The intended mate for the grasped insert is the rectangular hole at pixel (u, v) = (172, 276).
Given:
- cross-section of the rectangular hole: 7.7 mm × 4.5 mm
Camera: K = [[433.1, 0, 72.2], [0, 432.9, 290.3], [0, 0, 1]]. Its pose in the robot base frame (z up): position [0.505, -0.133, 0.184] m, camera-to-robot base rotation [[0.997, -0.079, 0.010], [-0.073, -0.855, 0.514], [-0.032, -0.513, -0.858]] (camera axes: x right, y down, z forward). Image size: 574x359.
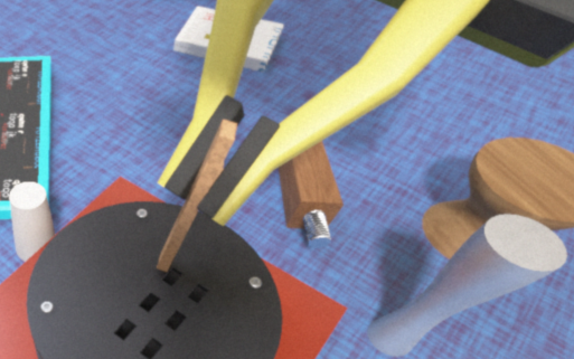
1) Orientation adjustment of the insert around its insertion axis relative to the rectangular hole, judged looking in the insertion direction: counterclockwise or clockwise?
clockwise
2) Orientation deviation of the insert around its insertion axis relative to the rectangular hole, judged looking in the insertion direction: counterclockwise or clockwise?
counterclockwise
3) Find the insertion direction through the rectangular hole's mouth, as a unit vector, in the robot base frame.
[0.00, 0.00, -1.00]
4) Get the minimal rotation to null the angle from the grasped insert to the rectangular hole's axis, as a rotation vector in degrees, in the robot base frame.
[1, -8, 0]
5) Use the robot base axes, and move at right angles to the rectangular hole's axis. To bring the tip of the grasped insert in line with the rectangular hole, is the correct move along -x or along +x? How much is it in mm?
+x, 2.7 mm
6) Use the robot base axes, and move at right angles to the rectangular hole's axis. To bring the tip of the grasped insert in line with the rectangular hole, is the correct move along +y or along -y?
-y
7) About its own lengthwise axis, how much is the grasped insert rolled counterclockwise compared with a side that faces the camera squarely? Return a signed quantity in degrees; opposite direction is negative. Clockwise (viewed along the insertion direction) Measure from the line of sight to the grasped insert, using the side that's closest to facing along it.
8
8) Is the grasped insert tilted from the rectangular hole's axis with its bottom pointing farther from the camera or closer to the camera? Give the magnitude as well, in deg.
Closer, 4 deg
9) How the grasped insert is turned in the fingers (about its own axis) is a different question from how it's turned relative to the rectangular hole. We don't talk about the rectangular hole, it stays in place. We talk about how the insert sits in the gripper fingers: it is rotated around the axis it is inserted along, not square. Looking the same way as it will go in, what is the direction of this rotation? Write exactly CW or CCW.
CCW
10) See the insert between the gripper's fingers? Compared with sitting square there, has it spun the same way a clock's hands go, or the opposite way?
It has spun the opposite way to a clock's hands, by 23°.
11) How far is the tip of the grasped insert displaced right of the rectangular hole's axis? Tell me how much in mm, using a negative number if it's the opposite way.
-4.8
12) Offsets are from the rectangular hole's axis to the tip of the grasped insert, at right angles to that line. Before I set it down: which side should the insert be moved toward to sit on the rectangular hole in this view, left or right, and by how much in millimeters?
Right, 4.8 millimeters
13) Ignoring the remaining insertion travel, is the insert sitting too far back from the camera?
Yes.
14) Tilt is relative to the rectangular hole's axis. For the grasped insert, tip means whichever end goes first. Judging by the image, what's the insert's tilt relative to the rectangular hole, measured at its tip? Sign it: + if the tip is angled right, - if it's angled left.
-7°
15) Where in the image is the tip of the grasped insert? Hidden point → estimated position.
(163, 263)
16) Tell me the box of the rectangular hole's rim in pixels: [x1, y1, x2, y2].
[162, 266, 182, 285]
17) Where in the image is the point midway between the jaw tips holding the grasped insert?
(190, 204)
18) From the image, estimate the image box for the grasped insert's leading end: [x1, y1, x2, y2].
[157, 256, 168, 271]
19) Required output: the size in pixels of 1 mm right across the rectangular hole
2.6
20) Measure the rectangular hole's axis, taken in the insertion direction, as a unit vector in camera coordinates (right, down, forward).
[0.03, 0.51, 0.86]
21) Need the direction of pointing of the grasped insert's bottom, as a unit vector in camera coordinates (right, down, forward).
[-0.11, 0.53, 0.84]
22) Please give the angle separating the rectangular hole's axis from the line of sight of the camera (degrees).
34 deg
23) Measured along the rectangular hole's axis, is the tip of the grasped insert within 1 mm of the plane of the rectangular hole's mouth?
Yes
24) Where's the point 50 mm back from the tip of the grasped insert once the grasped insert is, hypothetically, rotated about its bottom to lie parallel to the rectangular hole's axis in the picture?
(187, 168)
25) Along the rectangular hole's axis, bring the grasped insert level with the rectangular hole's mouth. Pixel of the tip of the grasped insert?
(163, 264)
